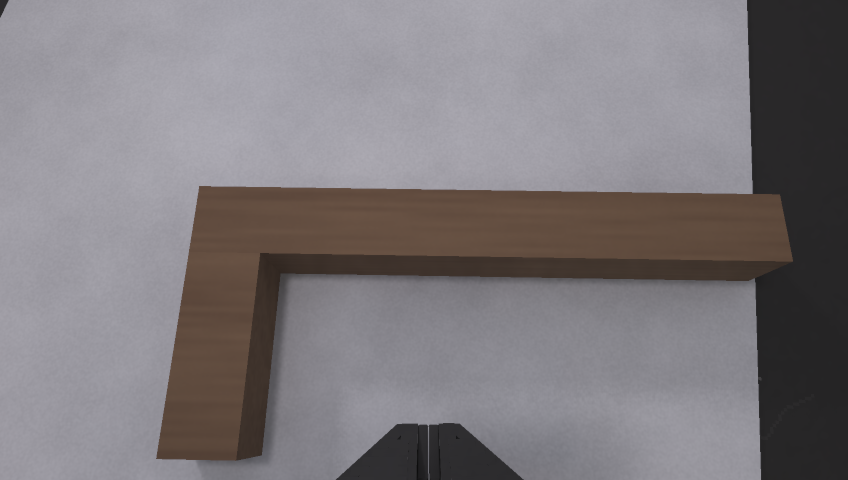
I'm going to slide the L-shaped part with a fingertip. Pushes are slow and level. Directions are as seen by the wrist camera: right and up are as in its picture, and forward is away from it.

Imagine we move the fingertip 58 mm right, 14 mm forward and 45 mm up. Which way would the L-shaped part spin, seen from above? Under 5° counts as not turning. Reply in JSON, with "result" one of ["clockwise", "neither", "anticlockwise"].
{"result": "anticlockwise"}

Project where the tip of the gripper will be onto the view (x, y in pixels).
(667, 228)
